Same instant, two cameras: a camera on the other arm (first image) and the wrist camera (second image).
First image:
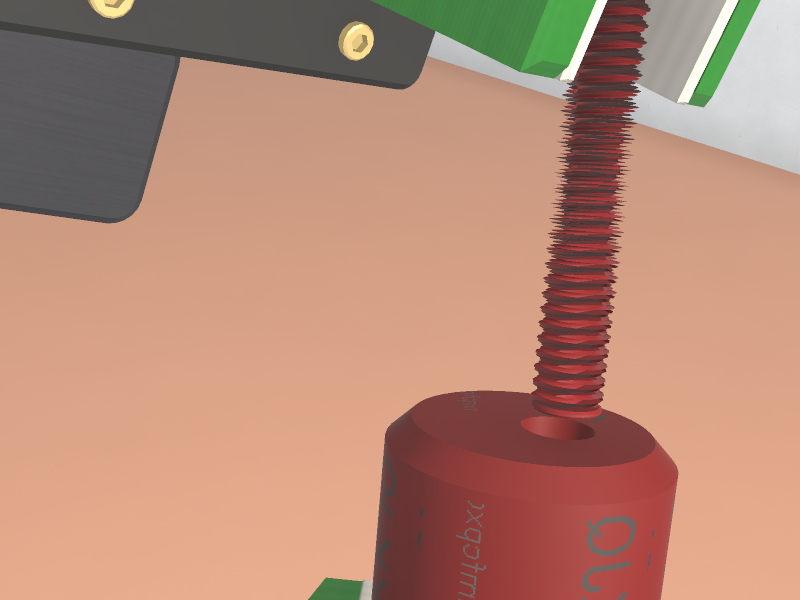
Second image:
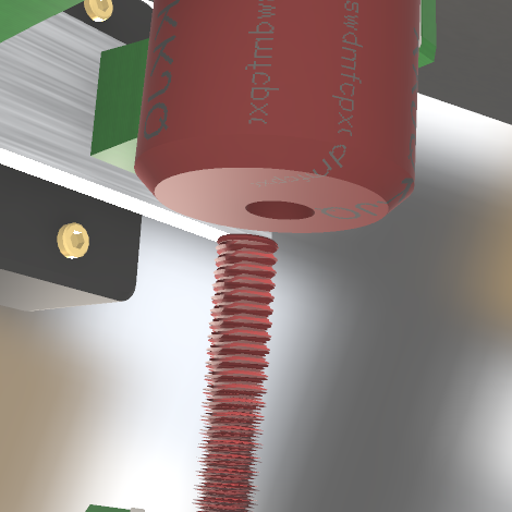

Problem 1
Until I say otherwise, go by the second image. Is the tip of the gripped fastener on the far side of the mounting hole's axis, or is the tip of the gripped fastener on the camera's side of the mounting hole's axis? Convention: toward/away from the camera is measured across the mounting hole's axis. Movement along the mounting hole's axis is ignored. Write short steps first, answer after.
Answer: The second image: leading end at (247, 240), mounting hole at (279, 210)
The first image: leading end at (565, 409), mounting hole at (558, 427)
Let g be the gap along the axis, d the offset away from the second image's camera, and s the offset to the right in the second image
s ≈ -2.8 mm
In the second image it looks 3.1 mm out along the axis: 0.96 g + 0.27 d = 3.1
In the first image it looks 0.4 mm across the axis (right is positive): 0.87 d + 0.49 s = 0.4
Solving: g = 2.7 mm, d = 2.0 mm
=> far side

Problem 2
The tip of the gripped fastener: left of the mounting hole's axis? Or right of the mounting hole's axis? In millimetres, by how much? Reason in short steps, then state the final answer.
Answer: Leading end at (247, 240), mounting hole at (279, 210)
Gap along the axis ≈ 2.7 mm
Pushed straight in, it lands at (249, 213)
Its miss has a component of 29.7 px left
Scale that way ≈ 10.7 px/mm
Offset = 29.7 / 10.7 = 2.8 mm
=> left, 2.8 mm
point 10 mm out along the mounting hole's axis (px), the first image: (571, 314)
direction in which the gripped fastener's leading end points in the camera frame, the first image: [-0.08, 0.98, 0.16]
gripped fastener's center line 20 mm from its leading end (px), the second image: (229, 457)
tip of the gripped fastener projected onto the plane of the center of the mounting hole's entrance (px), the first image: (561, 440)

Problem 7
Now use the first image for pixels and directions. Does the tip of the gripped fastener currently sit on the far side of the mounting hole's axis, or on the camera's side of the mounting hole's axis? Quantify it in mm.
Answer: camera's side, 3.4 mm

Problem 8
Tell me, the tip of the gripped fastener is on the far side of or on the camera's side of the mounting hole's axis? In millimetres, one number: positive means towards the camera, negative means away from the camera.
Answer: 3.4
